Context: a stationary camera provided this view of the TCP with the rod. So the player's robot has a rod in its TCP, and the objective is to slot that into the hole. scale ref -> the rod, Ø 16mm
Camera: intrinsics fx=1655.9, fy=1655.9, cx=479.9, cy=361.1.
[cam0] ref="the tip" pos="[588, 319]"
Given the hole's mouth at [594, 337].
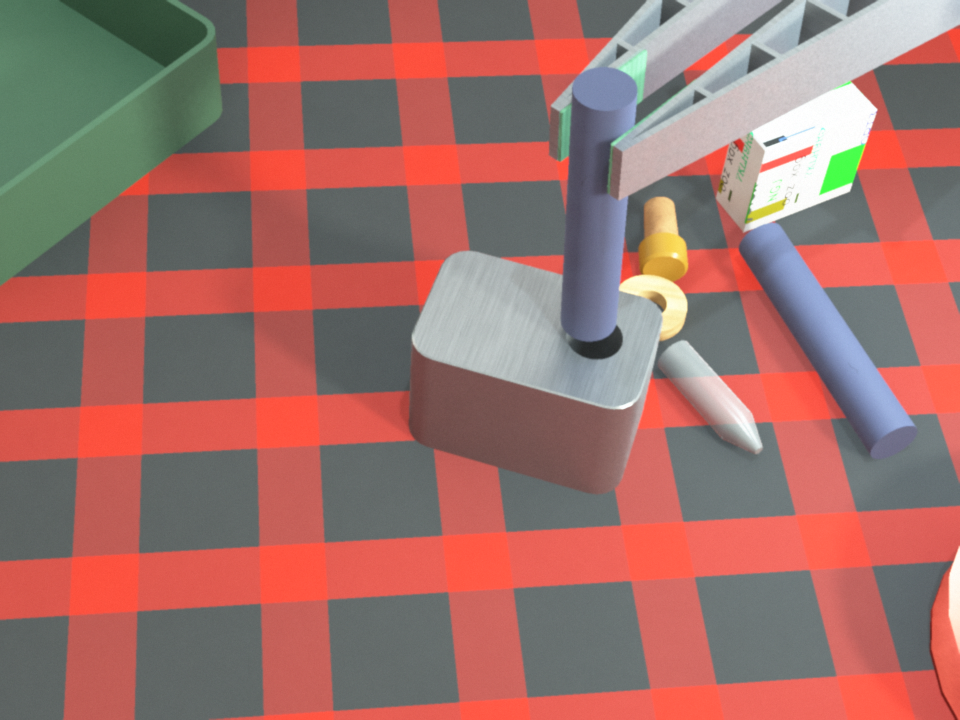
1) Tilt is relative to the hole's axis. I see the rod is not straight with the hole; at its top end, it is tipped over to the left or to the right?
It is tipped to the left.

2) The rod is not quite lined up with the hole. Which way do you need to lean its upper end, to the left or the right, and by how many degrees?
To the right, 4°

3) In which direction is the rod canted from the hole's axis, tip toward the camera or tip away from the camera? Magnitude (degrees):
Toward, 1 degree

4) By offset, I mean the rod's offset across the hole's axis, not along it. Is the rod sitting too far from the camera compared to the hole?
Yes

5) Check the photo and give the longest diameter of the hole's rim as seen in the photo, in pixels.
57 px

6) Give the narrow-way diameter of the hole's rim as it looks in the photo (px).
44 px

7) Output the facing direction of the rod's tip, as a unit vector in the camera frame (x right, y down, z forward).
[0.00, 0.63, 0.78]

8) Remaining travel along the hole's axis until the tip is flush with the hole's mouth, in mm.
5 mm

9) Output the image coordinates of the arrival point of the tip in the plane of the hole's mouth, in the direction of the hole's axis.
[586, 330]

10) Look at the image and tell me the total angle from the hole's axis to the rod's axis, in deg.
4 degrees
